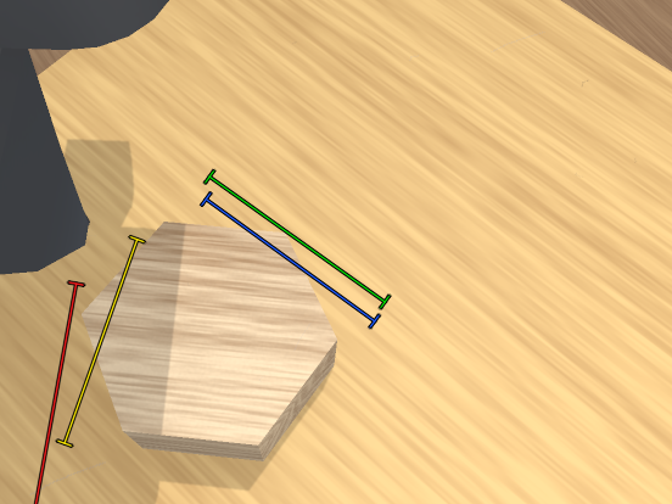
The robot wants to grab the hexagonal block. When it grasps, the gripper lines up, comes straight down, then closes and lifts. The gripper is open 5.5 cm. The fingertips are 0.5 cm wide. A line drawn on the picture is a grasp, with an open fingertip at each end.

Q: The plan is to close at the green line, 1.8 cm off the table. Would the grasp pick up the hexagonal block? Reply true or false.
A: false
